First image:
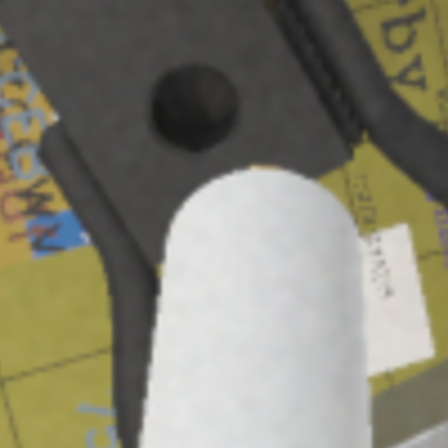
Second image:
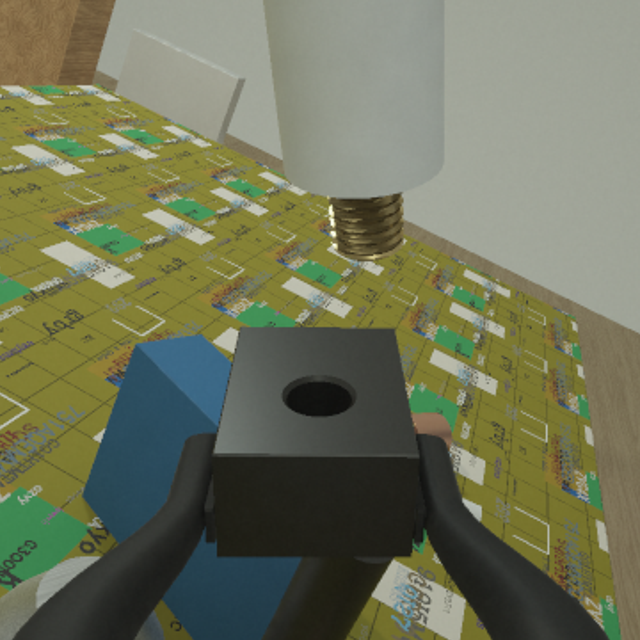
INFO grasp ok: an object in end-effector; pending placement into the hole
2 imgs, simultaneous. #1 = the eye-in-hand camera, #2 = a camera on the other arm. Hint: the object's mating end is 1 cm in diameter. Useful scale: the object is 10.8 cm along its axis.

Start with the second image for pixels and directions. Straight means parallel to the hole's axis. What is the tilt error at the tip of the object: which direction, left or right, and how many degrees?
Right, 5.4°

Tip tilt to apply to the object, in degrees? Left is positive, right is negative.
+5.4°

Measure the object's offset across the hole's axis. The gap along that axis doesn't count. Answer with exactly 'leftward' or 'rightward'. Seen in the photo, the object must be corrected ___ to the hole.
leftward

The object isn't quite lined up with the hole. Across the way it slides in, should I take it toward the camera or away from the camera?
away

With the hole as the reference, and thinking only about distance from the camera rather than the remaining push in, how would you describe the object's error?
Closer to the camera than the target

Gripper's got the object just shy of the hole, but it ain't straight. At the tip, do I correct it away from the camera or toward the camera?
Toward

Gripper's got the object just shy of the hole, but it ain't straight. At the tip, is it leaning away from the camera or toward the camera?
Away
